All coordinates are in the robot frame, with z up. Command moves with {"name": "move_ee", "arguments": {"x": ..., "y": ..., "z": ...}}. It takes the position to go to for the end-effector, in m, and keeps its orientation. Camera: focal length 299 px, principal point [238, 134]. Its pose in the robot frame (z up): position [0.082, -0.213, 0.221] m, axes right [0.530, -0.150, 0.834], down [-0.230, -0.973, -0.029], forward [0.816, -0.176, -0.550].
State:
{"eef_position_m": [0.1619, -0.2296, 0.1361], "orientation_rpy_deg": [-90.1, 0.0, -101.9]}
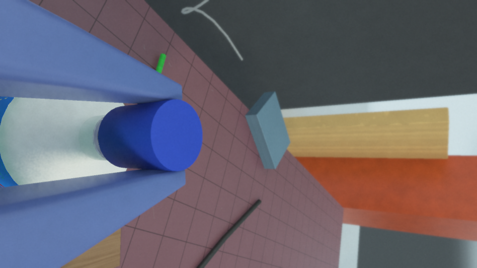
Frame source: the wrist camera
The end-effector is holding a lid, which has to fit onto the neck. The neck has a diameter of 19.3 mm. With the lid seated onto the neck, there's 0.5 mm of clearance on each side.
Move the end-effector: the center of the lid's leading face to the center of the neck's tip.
{"name": "move_ee", "arguments": {"x": 0.1623, "y": -0.2297, "z": 0.1281}}
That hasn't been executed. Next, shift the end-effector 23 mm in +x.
{"name": "move_ee", "arguments": {"x": 0.1849, "y": -0.2296, "z": 0.1361}}
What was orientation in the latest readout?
[-90.1, 0.0, -101.9]
